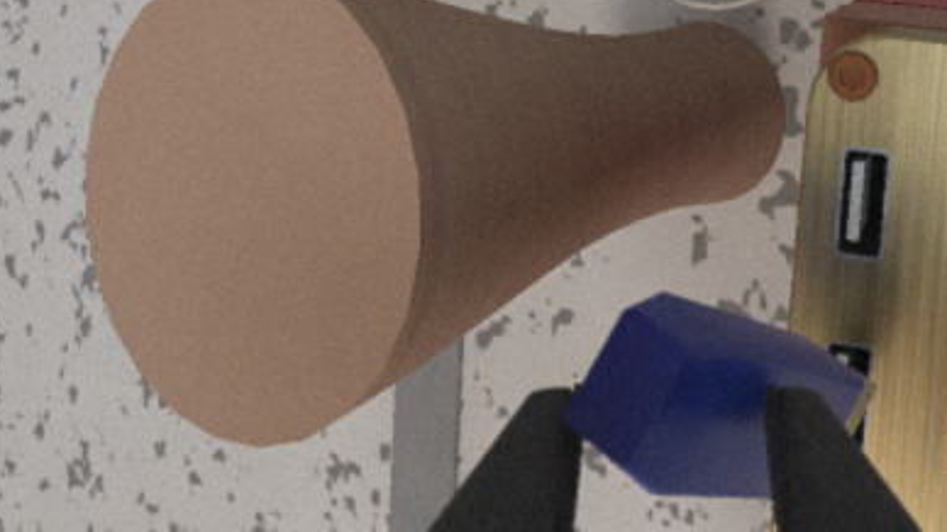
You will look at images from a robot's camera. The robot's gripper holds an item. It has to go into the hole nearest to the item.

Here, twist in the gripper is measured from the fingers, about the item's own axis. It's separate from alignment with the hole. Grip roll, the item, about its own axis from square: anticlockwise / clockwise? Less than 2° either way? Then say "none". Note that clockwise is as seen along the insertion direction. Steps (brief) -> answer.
Across its tip, its midline runs from (813, 469) to (863, 375)
Square in the fingers, that would run from (841, 478) to (835, 367)
So it's rolled about 34° clockwise
Final answer: Clockwise
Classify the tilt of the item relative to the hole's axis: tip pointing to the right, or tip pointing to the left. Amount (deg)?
Right, 20°
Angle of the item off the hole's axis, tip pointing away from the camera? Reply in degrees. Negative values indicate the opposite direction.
17
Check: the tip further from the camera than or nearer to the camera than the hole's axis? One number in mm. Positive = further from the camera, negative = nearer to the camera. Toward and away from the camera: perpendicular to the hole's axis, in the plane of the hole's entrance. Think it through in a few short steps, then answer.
Tip at (838, 421), hole at (845, 397)
Gap along the axis ≈ 8.1 mm
Pushed straight in, it lands at (845, 397)
Its miss has a component of 0.2 px nearer to the camera
Scale that way ≈ 8.07 px/mm
Offset = 0.2 / 8.07 = 0.0 mm
Final answer: 0.0
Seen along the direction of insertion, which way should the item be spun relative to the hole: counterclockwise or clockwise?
It should be spun counterclockwise.
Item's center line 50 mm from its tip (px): (631, 385)
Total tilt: 26°
